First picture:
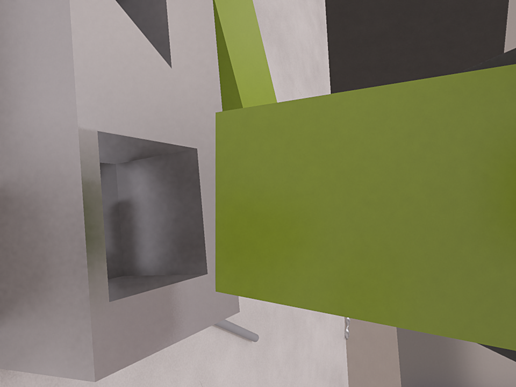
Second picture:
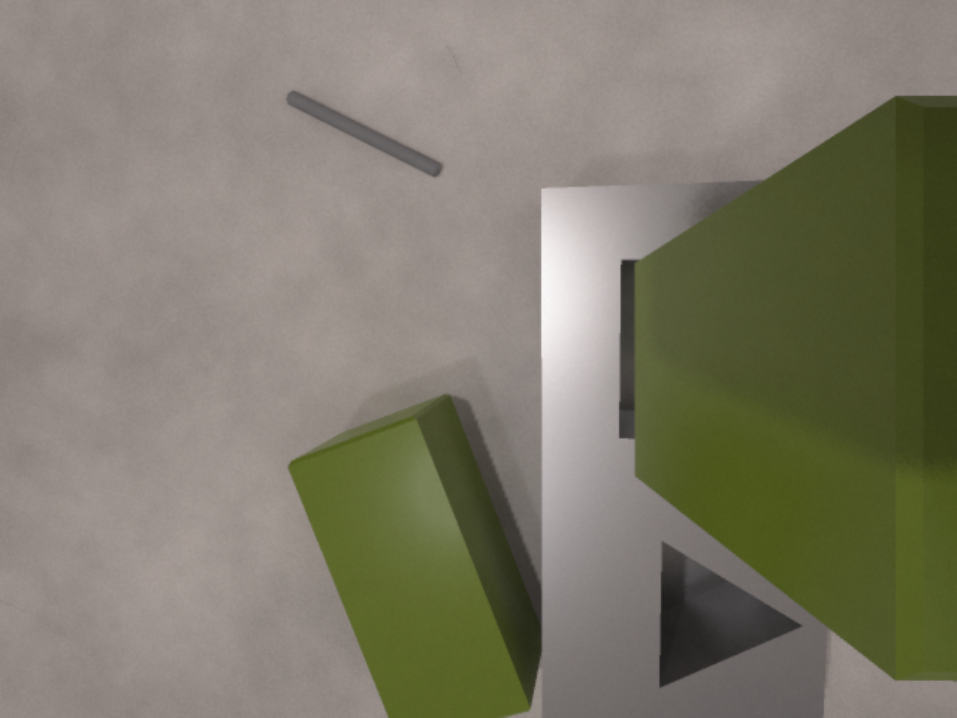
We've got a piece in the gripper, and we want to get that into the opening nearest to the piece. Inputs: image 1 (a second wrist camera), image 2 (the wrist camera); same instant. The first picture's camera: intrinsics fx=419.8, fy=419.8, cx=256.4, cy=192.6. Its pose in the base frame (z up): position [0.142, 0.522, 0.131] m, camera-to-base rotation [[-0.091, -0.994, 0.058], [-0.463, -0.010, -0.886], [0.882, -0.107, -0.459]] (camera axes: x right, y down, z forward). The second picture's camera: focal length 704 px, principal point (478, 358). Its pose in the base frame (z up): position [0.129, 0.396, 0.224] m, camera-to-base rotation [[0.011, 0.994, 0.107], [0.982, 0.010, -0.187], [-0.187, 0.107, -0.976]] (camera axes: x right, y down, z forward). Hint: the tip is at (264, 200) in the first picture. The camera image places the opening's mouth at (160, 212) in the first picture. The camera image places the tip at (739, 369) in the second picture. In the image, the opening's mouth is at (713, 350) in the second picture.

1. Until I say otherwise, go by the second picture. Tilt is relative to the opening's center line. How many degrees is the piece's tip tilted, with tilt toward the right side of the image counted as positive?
-10°
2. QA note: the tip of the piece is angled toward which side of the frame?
Left
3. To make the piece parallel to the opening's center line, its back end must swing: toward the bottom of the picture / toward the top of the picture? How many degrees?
6° down
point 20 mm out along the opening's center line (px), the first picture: (214, 206)
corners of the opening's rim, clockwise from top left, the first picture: (97, 130), (197, 148), (207, 274), (109, 302)
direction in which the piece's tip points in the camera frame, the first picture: [-0.79, 0.00, 0.61]
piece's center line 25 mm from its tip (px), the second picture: (796, 371)
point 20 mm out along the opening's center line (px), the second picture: (726, 359)
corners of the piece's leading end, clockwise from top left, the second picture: (639, 270), (839, 269), (839, 469), (639, 469)
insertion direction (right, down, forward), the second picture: [0.19, -0.11, 0.98]
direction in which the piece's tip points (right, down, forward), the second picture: [0.01, 0.00, 1.00]
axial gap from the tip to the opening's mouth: 36.3 mm
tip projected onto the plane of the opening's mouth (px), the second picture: (713, 351)
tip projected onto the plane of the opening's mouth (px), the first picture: (160, 212)
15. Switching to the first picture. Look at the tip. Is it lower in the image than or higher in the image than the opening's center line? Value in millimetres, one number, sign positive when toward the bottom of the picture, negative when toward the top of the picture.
-0.2
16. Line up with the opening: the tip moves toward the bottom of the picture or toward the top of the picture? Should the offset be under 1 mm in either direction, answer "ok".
ok
